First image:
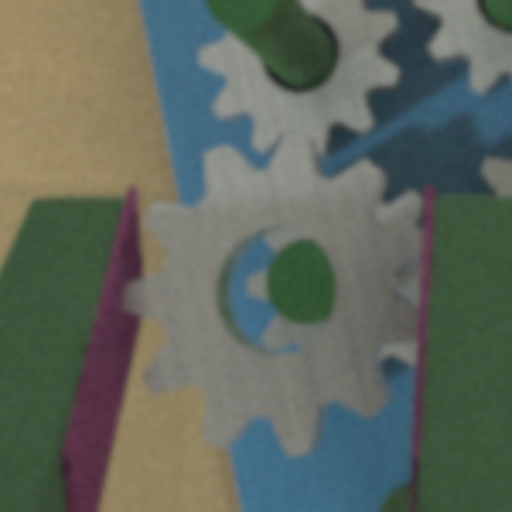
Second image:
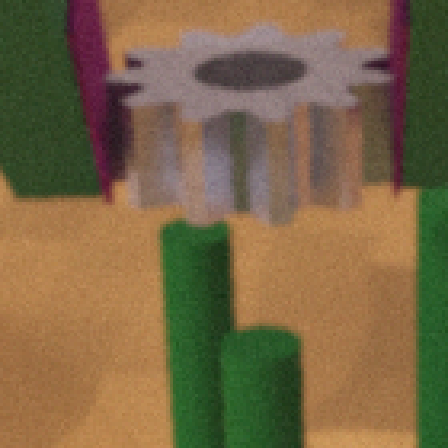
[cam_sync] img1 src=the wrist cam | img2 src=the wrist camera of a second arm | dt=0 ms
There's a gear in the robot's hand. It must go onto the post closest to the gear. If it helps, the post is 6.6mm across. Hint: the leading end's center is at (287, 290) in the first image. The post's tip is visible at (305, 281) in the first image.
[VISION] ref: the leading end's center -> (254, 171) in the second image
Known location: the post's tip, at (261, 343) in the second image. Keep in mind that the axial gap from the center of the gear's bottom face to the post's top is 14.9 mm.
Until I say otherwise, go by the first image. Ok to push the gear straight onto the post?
Yes. It's lined up and straight, so guide it straight on.
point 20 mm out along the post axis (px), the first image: (281, 281)
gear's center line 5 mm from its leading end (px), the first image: (280, 290)
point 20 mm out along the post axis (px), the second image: (252, 105)
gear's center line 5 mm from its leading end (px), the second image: (251, 109)
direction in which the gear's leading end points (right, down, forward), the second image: [0.04, 0.85, 0.53]
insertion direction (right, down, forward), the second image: [0.04, 0.85, 0.53]
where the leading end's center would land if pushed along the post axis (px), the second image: (261, 346)
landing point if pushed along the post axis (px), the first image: (305, 289)
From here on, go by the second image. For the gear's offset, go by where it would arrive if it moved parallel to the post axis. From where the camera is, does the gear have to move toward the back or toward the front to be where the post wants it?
back
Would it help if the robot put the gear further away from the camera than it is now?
Yes
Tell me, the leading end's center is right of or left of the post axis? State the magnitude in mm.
0.0 mm
